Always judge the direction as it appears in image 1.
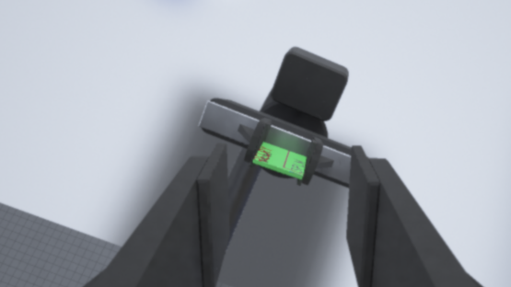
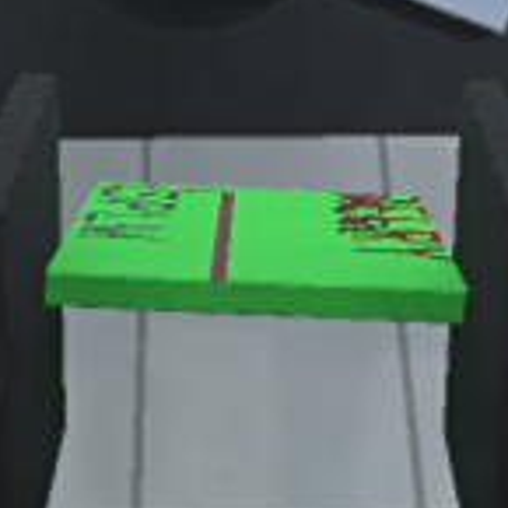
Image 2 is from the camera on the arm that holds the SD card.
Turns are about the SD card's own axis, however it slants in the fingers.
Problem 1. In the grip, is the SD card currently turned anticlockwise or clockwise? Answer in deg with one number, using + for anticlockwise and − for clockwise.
1.9
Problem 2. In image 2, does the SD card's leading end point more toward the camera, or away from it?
away
